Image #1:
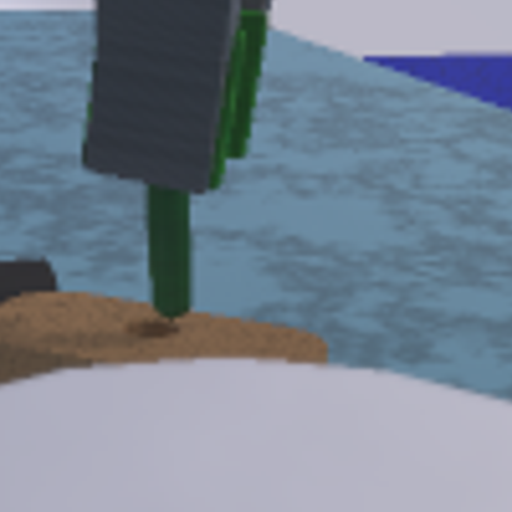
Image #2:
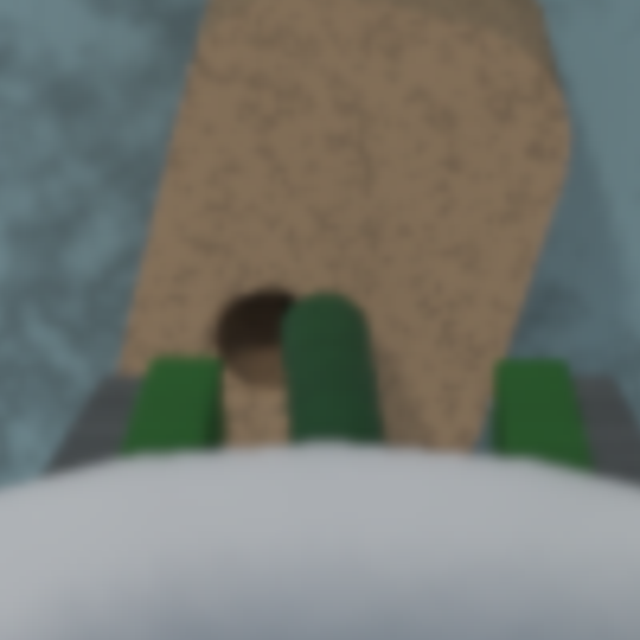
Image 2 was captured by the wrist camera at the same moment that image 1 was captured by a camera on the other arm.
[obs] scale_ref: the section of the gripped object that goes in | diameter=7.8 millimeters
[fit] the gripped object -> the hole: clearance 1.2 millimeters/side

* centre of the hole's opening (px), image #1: (151, 327)
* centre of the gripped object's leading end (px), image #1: (172, 316)
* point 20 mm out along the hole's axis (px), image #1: (152, 224)
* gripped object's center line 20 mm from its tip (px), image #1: (168, 213)
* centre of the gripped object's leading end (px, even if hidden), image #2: (323, 314)
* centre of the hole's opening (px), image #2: (270, 344)
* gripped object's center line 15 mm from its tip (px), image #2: (332, 402)
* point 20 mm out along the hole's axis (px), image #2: (257, 455)
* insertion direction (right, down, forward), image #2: [0.00, -0.50, 0.86]
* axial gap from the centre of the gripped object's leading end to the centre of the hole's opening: 4.1 mm
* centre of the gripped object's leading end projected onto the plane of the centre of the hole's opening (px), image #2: (324, 293)
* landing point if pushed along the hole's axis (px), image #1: (172, 338)
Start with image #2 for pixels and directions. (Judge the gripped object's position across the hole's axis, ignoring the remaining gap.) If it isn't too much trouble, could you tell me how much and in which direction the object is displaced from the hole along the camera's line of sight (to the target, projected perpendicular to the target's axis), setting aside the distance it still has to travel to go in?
5.6 mm toward the camera
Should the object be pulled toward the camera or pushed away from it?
pushed
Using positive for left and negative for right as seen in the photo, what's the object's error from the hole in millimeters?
-4.5 mm
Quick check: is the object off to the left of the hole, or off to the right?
It's off to the right.
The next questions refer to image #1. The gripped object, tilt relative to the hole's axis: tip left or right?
right
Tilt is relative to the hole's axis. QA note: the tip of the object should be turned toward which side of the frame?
Left
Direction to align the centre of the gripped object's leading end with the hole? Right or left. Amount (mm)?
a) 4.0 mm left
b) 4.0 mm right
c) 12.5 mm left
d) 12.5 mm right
a
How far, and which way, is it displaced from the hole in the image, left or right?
4.0 mm right
